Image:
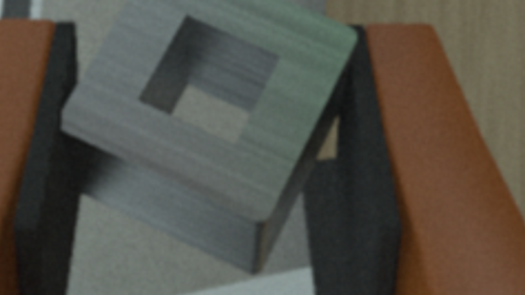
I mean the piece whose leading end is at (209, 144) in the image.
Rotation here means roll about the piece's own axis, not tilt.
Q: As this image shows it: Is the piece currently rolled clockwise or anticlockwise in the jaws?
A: clockwise
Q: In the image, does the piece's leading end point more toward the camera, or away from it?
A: away
